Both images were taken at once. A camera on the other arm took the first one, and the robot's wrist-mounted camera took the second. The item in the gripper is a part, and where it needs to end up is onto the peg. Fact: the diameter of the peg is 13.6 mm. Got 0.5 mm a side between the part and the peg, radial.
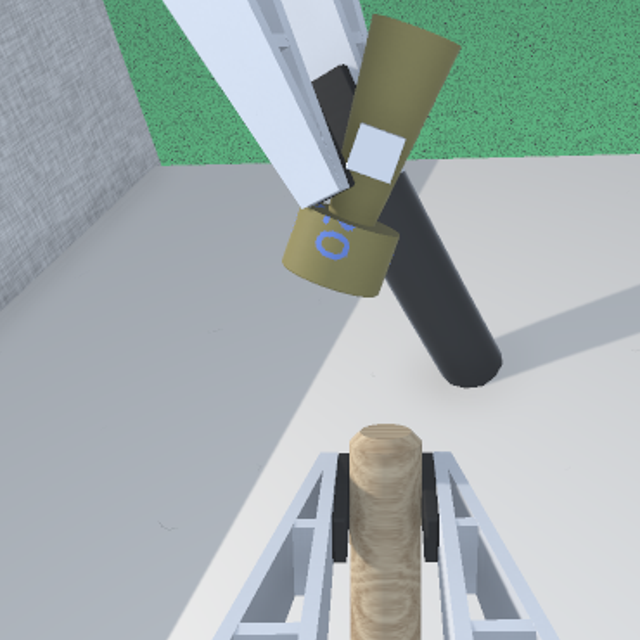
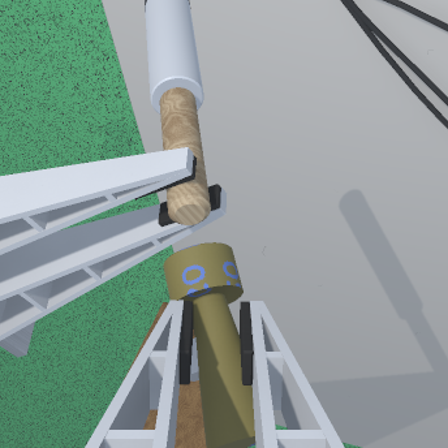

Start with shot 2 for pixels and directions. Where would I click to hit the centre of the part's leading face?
x=197, y=257
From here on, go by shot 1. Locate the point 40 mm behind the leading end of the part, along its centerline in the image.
x=401, y=75
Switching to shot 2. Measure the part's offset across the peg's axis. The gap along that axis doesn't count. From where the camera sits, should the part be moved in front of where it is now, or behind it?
behind
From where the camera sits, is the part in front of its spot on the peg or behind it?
in front
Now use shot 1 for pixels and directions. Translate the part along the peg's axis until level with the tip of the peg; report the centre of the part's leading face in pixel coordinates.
x=331, y=421
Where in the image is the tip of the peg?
x=385, y=431
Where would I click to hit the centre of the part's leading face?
x=330, y=278
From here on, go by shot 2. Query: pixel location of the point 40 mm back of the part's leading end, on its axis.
x=233, y=407
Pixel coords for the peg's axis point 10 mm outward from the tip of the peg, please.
x=192, y=238
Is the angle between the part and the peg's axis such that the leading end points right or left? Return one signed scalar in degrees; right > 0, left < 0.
-6
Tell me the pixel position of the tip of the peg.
x=190, y=214
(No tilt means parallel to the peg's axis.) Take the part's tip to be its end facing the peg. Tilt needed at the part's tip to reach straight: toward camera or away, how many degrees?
Away, 19°
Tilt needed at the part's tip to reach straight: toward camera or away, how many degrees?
Away, 19°
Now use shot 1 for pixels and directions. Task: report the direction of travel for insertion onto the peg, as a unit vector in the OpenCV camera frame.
[0.00, 0.99, 0.12]
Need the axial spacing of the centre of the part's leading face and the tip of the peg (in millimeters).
27.9 mm
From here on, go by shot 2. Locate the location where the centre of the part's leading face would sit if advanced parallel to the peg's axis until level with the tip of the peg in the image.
x=189, y=186
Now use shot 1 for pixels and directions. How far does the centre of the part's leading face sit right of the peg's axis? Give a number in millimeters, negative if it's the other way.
-10.3
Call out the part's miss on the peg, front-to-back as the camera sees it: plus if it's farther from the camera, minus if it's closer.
+6.6 mm
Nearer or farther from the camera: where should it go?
nearer
